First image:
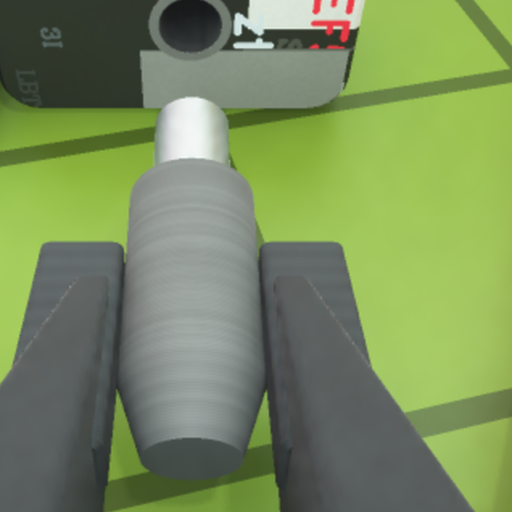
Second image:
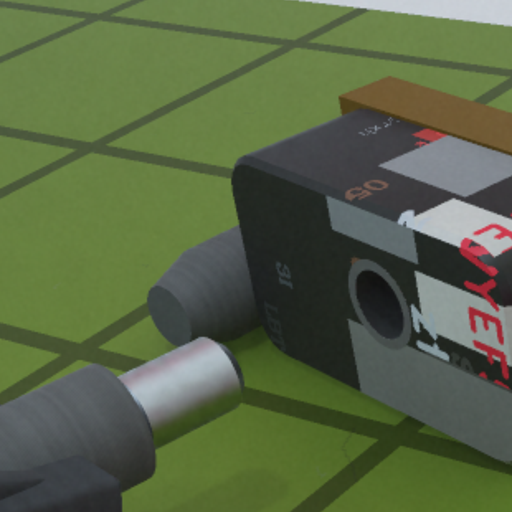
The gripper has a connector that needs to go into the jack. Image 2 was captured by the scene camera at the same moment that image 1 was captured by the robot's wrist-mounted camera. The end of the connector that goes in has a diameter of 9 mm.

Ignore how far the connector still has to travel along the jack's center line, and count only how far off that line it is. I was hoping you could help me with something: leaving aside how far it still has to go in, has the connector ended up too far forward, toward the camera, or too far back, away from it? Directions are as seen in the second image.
forward
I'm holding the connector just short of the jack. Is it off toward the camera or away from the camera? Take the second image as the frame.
It's off toward the camera.
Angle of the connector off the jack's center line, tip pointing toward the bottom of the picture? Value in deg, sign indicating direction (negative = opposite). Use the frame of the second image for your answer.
0.0
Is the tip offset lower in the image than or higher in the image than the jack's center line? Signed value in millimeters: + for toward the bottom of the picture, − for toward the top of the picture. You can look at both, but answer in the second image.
-1.2
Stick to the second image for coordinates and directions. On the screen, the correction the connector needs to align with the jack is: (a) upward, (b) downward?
(b) downward
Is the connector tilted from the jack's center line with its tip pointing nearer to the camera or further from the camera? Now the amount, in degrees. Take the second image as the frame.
0.0°
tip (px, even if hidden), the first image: (191, 119)
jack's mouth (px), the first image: (190, 26)
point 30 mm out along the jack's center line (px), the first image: (189, 175)
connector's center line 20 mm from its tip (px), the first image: (191, 244)
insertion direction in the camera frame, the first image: [0.00, -0.79, 0.62]
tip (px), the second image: (227, 368)
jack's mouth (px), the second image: (379, 304)
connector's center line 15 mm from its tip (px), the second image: (110, 426)
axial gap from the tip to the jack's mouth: 21.8 mm
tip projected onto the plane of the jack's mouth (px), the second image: (378, 293)
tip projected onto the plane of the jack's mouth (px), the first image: (191, 16)
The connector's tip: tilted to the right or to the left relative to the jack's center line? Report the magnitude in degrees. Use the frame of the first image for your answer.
0.0°
